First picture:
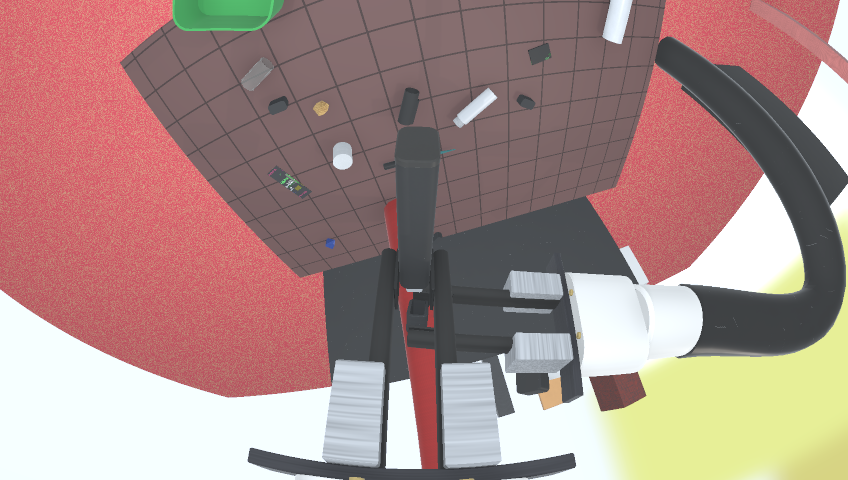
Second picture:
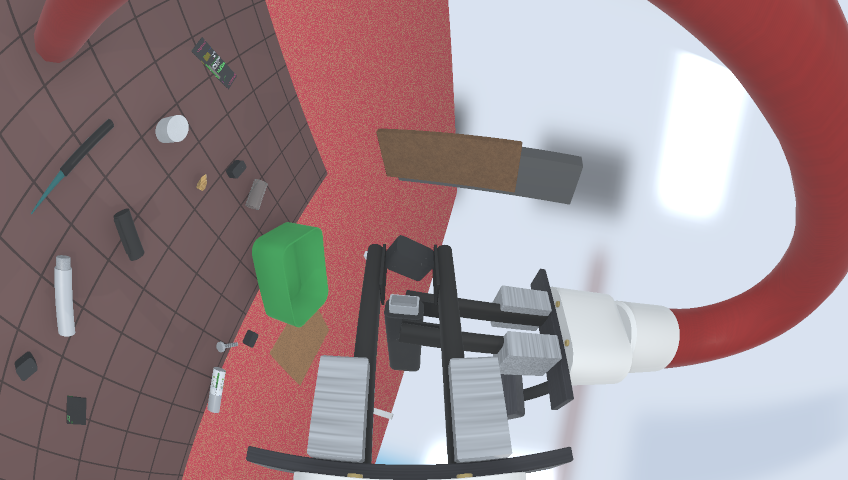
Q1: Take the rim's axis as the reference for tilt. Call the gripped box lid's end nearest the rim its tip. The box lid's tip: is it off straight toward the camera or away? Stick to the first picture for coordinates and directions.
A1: Away, by 31.3°.

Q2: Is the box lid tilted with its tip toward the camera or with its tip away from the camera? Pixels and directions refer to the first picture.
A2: It's tilted 31.3° with its tip away from the camera.

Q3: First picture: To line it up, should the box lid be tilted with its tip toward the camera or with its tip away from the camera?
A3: Tilt it 31.3° with its tip toward the camera.

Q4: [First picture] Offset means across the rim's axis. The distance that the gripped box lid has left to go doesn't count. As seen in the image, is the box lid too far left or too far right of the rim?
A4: Too far right

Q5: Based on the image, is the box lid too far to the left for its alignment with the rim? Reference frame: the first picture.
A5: No
